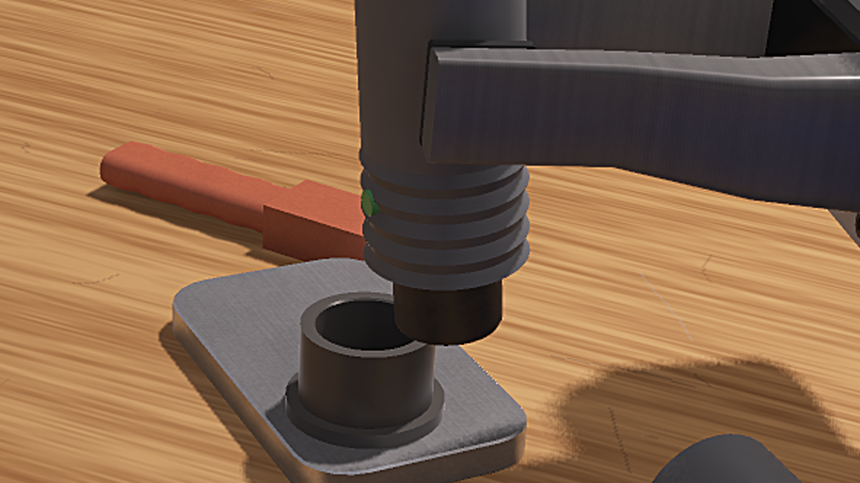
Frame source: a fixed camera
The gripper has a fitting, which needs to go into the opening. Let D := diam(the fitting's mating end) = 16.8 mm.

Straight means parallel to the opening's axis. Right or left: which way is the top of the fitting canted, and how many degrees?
Left, 5 degrees
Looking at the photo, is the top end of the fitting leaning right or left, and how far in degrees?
Left, 5°
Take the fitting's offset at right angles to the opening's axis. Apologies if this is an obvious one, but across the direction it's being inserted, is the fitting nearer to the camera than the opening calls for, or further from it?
nearer
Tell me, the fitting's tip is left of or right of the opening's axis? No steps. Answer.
Right
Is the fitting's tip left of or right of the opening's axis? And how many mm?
Right, 13 mm
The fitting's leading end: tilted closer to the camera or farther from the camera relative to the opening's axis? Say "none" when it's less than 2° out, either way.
none
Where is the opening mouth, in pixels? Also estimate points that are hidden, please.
(368, 323)
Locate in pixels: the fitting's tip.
(448, 319)
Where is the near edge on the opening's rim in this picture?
(366, 349)
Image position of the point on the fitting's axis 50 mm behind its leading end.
(440, 18)
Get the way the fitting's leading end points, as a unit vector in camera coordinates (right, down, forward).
[-0.01, 0.89, 0.46]
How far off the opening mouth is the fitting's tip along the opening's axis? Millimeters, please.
10 mm
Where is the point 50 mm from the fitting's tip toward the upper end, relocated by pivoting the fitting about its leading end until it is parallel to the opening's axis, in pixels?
(469, 16)
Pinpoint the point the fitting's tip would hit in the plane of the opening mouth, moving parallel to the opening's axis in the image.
(444, 374)
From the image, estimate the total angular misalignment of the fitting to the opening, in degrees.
5°
